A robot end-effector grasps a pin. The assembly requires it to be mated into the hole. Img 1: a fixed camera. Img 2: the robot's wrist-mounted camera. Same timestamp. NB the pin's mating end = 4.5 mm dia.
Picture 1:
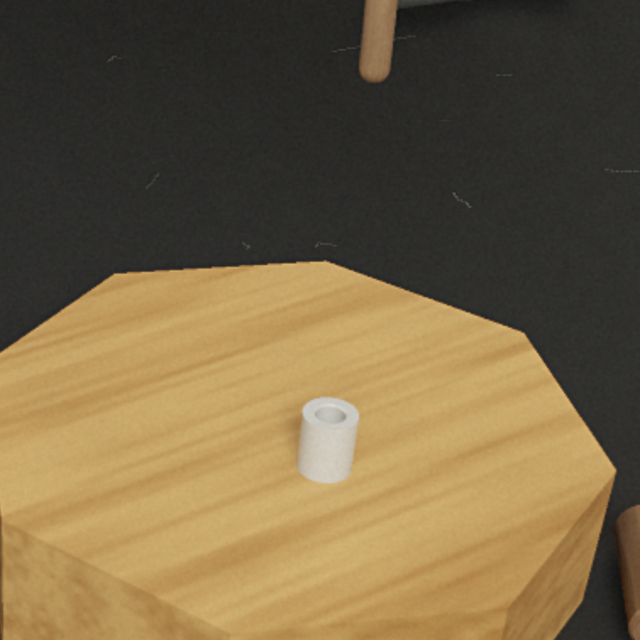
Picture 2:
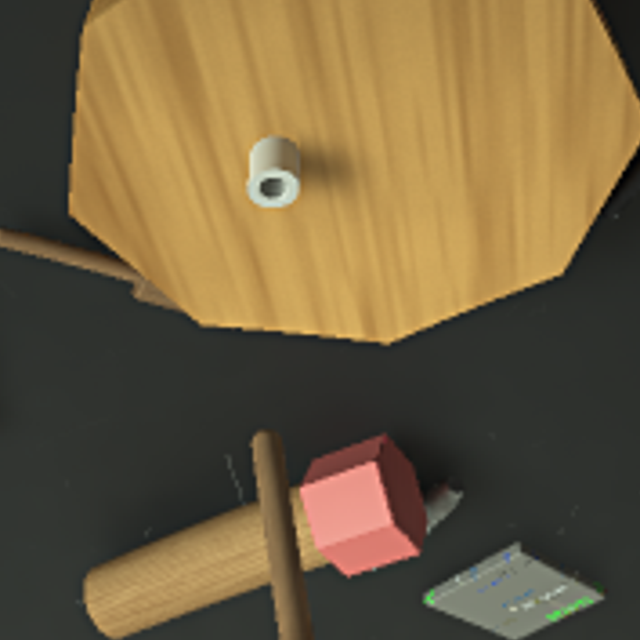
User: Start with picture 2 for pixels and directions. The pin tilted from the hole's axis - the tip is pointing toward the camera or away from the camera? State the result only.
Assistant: Toward
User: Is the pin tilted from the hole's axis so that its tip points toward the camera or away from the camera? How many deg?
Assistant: 2° toward
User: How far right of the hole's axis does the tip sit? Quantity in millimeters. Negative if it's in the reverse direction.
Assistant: -0.6
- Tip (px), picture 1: [372, 82]
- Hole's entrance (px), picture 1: [330, 413]
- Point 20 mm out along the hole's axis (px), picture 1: [344, 310]
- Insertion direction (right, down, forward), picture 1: [-0.02, 0.81, 0.58]
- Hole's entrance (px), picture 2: [273, 188]
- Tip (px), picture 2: [265, 432]
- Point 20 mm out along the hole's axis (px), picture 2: [271, 259]
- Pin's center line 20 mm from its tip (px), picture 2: [282, 548]
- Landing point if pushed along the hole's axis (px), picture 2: [270, 186]
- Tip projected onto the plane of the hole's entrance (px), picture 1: [329, 416]
